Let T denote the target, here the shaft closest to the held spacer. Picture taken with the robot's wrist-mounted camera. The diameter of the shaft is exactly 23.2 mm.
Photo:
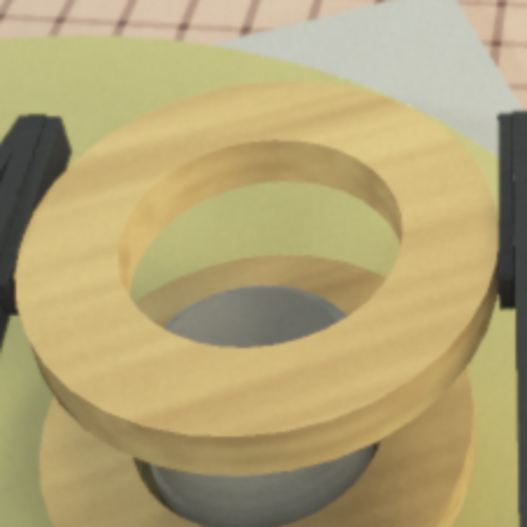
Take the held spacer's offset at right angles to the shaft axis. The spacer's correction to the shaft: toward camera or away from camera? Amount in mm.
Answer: Toward camera, 2 mm.
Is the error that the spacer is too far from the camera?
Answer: Yes
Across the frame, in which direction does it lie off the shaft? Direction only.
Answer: right
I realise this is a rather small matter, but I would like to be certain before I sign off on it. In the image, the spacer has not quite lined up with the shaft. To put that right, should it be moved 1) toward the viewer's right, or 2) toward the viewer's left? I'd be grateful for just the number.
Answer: 2
